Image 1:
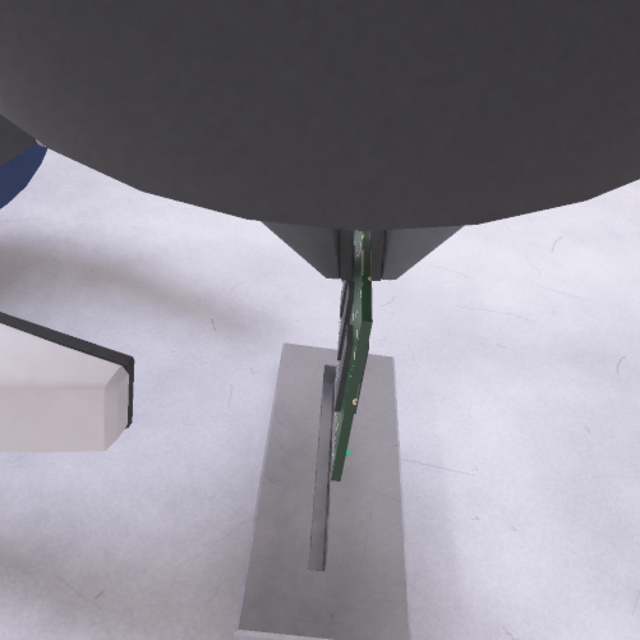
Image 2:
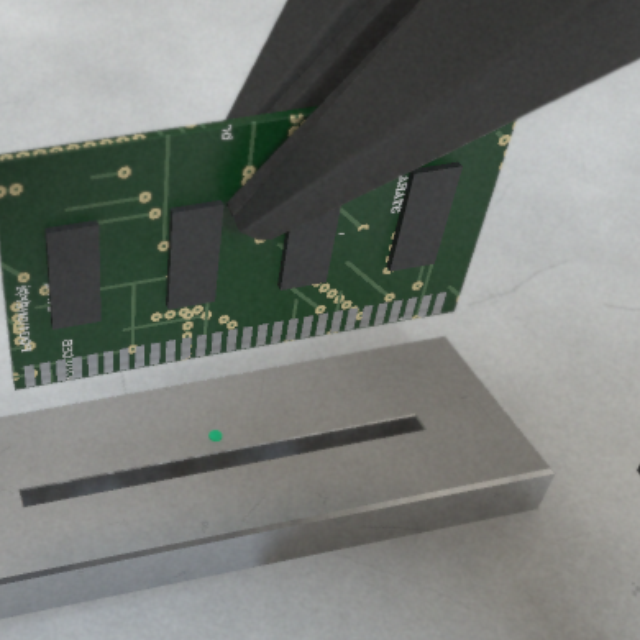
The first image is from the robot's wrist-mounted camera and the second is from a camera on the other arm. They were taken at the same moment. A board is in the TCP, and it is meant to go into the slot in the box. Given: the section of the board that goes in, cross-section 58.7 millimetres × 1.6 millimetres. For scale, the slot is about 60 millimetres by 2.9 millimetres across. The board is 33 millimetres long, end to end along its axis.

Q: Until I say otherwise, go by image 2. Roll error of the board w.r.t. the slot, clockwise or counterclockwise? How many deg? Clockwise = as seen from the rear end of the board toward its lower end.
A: 0°

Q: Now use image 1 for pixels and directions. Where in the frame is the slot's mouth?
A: (325, 450)

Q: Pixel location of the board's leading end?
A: (340, 371)

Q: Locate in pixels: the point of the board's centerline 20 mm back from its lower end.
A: (355, 288)

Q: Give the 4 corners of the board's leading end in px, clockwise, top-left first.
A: (340, 296), (347, 297), (340, 478), (331, 477)

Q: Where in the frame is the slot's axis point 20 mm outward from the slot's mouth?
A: (337, 378)

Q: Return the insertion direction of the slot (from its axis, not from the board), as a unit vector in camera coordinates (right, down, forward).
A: [-0.15, 0.86, 0.49]

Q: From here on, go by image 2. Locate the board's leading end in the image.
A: (238, 347)

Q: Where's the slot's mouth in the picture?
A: (225, 459)

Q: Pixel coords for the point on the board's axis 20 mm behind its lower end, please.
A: (253, 217)

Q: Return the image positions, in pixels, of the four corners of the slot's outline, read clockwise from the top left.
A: (20, 490), (415, 414), (425, 428), (23, 506)

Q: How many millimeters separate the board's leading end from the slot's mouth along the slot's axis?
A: 21.8 mm

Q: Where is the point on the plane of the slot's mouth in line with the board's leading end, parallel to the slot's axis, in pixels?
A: (225, 457)

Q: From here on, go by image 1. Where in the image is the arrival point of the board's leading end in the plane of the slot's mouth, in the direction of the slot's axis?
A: (326, 450)
